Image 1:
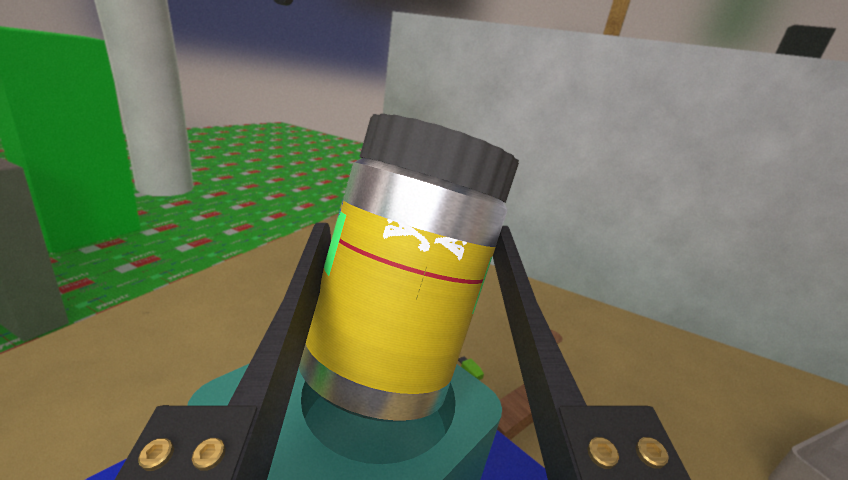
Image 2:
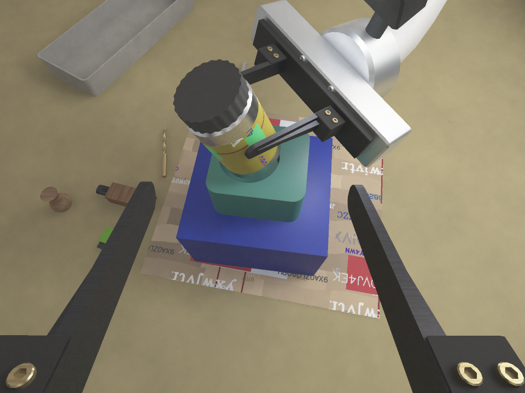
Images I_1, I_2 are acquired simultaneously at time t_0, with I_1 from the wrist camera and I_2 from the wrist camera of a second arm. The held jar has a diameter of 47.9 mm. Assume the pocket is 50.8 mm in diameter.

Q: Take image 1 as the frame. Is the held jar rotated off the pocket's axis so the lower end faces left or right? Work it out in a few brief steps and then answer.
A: Lower end at (372, 377)
50 mm back along its center line: (417, 229)
If it were straight, that would be at (389, 237)
The difference has a component of 28.0 px right
At about 3.49 px/mm, that's 28.0 / 3.49 = 8.0 mm
Its tail end leans asin(8.0 / 50) = 9° that way, so its lower end points left
Final answer: Left
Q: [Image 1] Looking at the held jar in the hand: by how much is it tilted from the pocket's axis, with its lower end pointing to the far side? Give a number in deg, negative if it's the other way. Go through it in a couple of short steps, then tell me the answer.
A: If it were straight, the held jar would be seen about 45° from end-on
It's seen about 62° from end-on
Its tail end leans 62 - 45 = 17° to the far side, so its lower end points to the near side
Final answer: -17
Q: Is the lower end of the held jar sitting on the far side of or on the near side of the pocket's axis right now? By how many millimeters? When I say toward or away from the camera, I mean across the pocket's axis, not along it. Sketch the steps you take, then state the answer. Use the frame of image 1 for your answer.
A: Image 1: lower end at (372, 377), pocket at (380, 391)
Image 2: lower end at (252, 152), pocket at (249, 155)
Let g be the gap along the axis, d the offset away from image 1's camera, and s the offset to the right in image 1
s ≈ -3.2 mm
In image 1 it looks 3.8 mm out along the axis: 0.68 g + 0.73 d + 0.01 s = 3.8
In image 2 it looks 2.4 mm out along the axis: 0.54 g - 0.44 d + 0.72 s = 2.4
Solving: g = 7.4 mm, d = -1.6 mm
Final answer: Near side, 1.6 mm
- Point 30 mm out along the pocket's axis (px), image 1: (390, 318)
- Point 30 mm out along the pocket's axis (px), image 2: (247, 134)
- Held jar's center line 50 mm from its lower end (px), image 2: (226, 116)
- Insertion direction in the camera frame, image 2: [0.00, 0.42, 0.91]
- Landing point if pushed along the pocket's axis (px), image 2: (253, 157)
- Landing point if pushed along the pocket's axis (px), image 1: (370, 394)
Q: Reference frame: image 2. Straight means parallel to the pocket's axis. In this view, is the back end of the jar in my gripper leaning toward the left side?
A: Yes
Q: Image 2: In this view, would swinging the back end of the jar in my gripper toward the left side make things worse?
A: Yes
